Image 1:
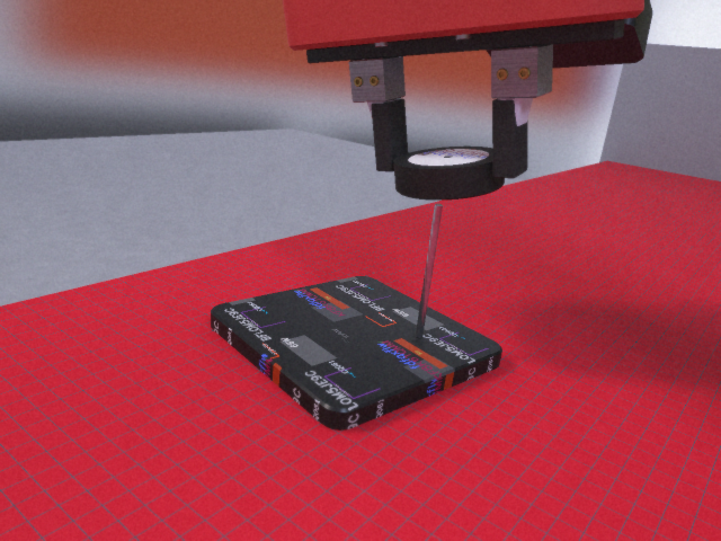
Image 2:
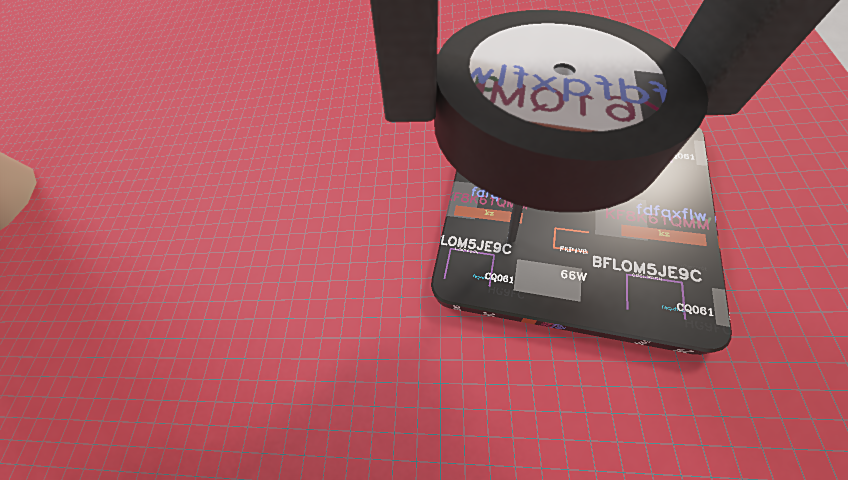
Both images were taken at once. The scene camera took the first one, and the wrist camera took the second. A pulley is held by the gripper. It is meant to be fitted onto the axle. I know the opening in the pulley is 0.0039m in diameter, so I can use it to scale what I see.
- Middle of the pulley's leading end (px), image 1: [449, 186]
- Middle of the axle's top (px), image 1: [438, 204]
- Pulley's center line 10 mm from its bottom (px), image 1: [448, 162]
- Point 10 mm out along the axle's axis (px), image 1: [442, 180]
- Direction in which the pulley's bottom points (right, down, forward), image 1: [0.09, 0.93, 0.37]
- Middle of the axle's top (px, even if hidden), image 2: [533, 126]
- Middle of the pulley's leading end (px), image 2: [543, 128]
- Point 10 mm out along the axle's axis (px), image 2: [540, 91]
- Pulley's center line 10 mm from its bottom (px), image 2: [559, 82]
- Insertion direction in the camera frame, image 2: [0.15, 0.42, 0.89]
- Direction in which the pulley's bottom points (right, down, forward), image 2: [0.01, 0.54, 0.84]
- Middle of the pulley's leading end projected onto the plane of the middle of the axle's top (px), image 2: [538, 149]
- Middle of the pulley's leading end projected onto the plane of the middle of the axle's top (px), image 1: [446, 201]
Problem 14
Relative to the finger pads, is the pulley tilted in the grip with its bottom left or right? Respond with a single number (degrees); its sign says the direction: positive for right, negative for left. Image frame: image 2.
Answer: 0
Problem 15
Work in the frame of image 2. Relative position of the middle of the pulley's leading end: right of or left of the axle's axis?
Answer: Right
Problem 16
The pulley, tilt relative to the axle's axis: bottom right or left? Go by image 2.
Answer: Left
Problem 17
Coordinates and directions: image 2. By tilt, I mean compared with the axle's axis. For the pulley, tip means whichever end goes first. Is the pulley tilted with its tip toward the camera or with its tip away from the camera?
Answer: It's tilted 10° with its tip toward the camera.
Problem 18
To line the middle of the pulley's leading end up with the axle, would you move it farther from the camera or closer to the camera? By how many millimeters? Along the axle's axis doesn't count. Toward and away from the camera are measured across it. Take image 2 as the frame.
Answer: 6.6 mm farther
